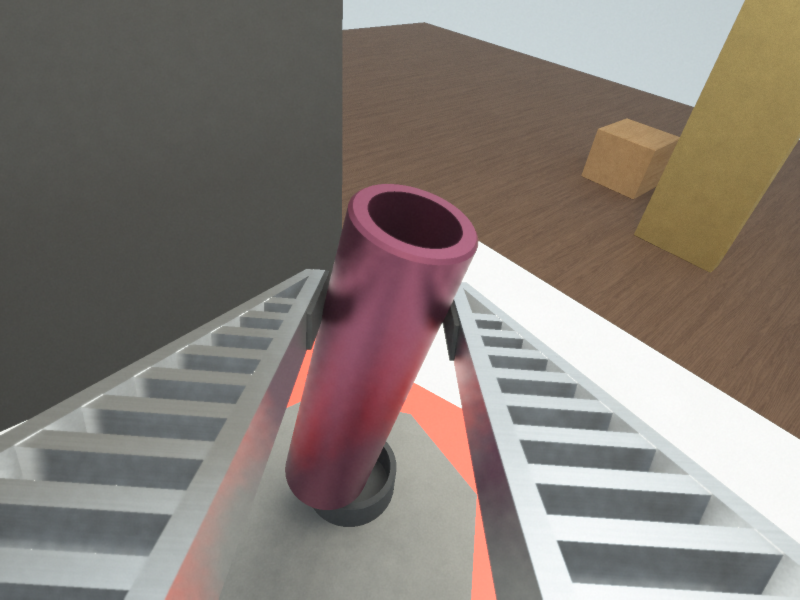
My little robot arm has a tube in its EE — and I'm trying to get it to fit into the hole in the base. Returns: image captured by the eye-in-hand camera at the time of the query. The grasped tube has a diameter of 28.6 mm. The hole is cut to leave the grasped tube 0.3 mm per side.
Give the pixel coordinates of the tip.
(327, 469)
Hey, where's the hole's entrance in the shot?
(351, 465)
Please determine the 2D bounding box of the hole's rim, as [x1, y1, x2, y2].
[312, 431, 390, 503]
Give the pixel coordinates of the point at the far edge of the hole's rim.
(350, 431)
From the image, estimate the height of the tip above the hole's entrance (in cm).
0.95 cm
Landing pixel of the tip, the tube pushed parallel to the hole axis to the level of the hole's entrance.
(327, 483)
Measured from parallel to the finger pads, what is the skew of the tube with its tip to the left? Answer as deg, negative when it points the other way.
11.3
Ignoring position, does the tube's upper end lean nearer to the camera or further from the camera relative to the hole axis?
nearer
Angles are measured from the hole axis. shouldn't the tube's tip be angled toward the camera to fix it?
yes
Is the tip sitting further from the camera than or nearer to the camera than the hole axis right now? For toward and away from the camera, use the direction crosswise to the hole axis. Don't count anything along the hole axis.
nearer
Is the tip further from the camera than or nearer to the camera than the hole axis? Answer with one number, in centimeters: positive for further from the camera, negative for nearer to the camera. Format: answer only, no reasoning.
-0.66
